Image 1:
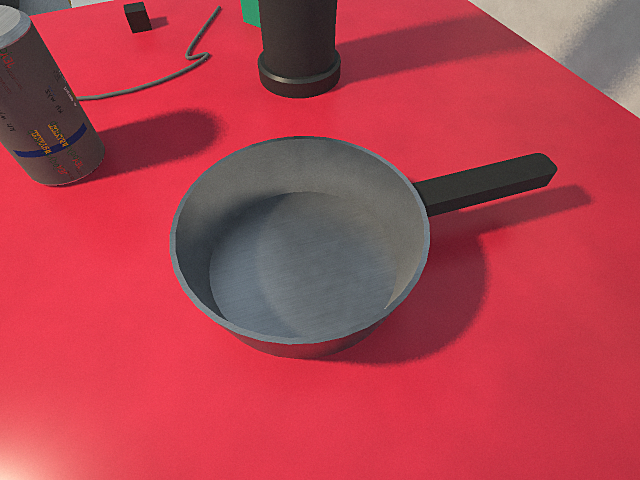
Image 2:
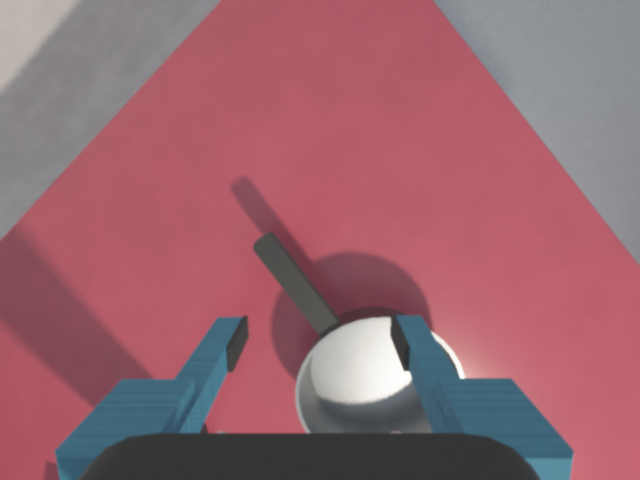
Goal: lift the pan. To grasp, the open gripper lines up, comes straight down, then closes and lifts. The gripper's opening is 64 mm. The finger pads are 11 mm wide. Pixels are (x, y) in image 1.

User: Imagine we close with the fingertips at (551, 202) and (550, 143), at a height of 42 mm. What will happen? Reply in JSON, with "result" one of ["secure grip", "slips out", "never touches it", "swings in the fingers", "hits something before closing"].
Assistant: {"result": "slips out"}
